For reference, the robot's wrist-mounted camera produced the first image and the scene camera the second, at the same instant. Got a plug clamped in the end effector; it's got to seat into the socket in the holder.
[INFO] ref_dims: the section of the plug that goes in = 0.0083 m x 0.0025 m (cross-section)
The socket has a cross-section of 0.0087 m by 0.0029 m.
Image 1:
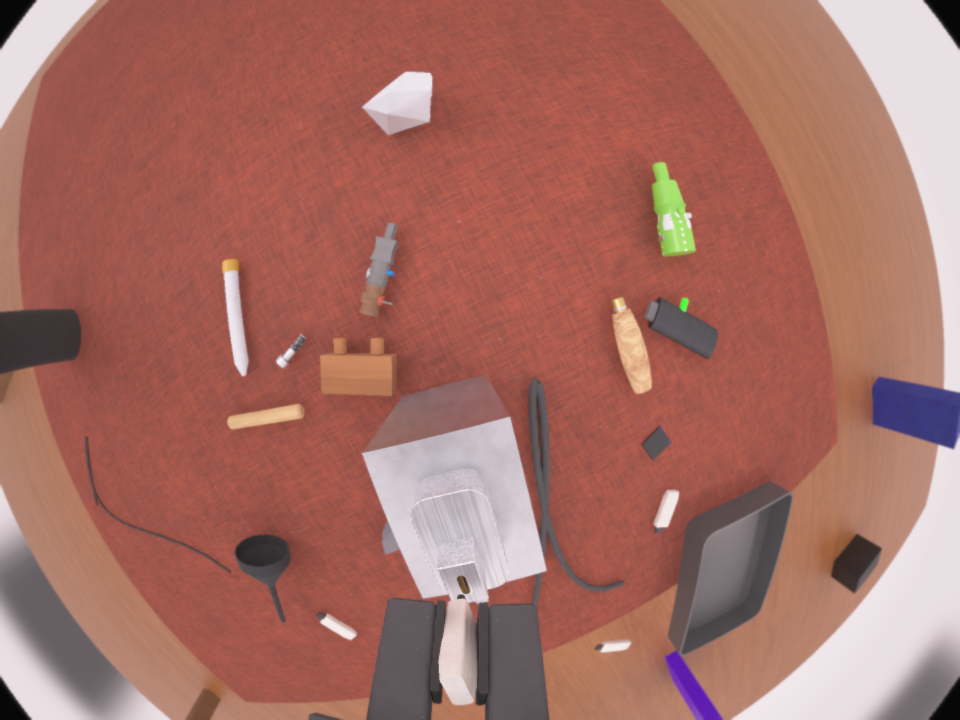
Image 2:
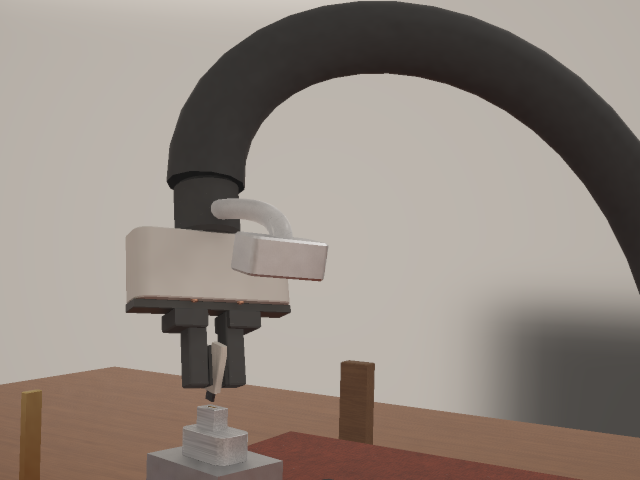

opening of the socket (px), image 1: x=463, y=585
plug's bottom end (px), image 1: x=463, y=603
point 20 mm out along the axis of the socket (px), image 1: x=465, y=629
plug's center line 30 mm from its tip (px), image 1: x=459, y=664
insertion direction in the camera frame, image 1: [-0.07, -0.11, 0.99]
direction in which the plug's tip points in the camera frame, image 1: [0.00, 0.09, 1.00]
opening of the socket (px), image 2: x=212, y=407
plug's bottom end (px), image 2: x=209, y=400
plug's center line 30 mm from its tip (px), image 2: x=217, y=358
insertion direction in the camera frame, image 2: [-0.03, 1.00, 0.00]
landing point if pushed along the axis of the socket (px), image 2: x=209, y=405
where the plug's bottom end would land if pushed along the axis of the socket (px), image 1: x=463, y=596

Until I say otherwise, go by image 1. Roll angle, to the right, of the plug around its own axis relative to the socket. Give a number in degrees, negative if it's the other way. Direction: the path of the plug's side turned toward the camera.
-1

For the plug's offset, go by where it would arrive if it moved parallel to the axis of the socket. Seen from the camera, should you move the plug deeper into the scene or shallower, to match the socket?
Shallower

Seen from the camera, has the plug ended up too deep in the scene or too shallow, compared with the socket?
Too deep

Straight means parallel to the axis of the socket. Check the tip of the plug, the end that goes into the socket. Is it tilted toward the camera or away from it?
Away from it

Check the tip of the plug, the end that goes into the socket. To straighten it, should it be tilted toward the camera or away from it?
Toward the camera

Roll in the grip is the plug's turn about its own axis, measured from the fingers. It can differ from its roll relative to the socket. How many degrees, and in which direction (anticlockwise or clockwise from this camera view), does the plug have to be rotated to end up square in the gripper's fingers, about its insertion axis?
19°, clockwise

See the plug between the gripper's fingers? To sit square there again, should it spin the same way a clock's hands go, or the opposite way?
It should spin the same way as a clock's hands, by 19°.

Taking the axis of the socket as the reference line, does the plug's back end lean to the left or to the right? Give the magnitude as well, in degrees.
left, 4 deg
